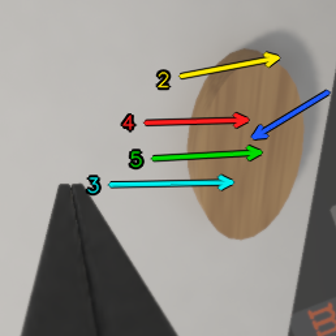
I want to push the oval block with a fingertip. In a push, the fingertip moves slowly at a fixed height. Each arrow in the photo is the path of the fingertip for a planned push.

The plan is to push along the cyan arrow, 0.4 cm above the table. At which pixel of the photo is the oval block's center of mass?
(242, 148)

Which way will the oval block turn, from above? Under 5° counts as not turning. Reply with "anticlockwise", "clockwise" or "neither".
anticlockwise
